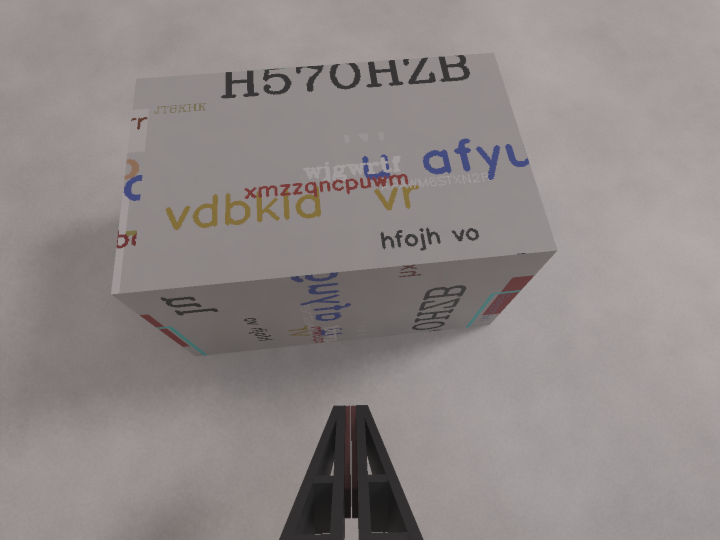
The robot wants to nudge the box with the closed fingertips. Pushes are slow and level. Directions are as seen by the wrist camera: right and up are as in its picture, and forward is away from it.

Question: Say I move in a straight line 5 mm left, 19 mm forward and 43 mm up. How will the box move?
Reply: It slides along with almost no turn.

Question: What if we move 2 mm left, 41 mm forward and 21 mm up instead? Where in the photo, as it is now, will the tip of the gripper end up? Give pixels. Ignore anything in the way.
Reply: (346, 313)

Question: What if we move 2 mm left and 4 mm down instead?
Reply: (343, 436)

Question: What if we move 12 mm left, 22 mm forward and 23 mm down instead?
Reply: (310, 474)
